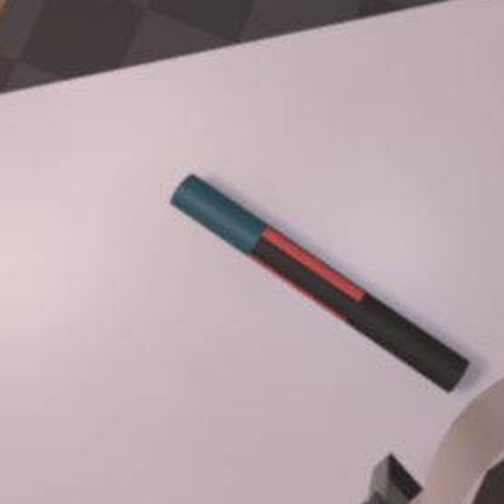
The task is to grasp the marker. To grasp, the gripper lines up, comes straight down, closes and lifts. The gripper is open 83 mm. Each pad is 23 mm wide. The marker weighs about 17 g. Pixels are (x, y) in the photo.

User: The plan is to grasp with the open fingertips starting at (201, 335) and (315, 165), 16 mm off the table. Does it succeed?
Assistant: No.
